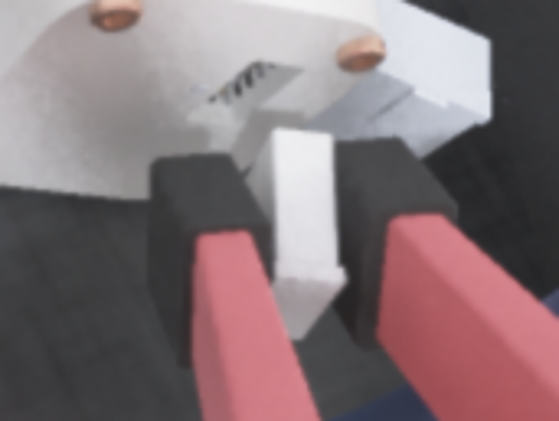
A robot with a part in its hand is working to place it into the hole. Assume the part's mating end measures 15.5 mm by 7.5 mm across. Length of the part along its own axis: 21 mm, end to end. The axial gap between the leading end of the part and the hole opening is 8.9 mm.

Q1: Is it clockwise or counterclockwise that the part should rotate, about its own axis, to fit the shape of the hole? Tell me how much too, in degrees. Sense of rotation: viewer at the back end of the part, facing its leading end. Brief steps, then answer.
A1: Across its leading end, its midline runs from [256, 158] to [313, 164]
Matched to the hole, that would run from [260, 153] to [309, 168]
So it's rolled about 19° counterclockwise
Answer: clockwise, 19 degrees
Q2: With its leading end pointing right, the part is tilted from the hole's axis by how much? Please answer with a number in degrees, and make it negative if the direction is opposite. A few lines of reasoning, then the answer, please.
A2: Leading end at [285, 161]
20 mm back along its center line: [289, 303]
If it were straight, that would be at [313, 306]
The difference has a component of 23.1 px left
At about 8.39 px/mm, that's 23.1 / 8.39 = 2.8 mm
Its back end leans asin(2.8 / 20) = 8° that way, so its leading end points right
Answer: 8
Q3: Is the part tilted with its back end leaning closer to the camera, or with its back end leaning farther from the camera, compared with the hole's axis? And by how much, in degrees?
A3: closer, 6 degrees
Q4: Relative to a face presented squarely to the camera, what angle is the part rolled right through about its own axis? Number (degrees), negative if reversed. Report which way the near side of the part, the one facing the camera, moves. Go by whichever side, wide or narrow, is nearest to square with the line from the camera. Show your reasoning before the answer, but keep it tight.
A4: Across its leading end, its midline runs from [256, 158] to [313, 164]
Square to the camera, that would run from [255, 162] to [315, 159]
So it's rolled about 17° right
Answer: 17
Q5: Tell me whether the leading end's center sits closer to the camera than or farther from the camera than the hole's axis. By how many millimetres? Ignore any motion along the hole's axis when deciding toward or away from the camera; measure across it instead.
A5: farther, 3.1 mm
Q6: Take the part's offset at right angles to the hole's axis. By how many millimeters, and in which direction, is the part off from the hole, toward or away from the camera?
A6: 3.1 mm away from the camera
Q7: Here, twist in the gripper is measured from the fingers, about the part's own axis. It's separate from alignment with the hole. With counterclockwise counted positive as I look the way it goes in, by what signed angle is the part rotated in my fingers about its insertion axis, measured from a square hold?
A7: -5°
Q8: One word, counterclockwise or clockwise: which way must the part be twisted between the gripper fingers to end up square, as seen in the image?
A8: counterclockwise
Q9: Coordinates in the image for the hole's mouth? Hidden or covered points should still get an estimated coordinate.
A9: [243, 94]
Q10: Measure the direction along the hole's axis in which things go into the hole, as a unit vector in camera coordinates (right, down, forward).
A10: [-0.09, -0.93, 0.37]
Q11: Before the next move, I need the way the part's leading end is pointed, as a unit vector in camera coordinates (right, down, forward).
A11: [0.07, -0.90, 0.43]
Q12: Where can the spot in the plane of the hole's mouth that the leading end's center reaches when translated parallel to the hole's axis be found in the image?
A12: [273, 99]
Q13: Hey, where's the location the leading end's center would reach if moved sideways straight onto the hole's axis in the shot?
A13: [255, 156]
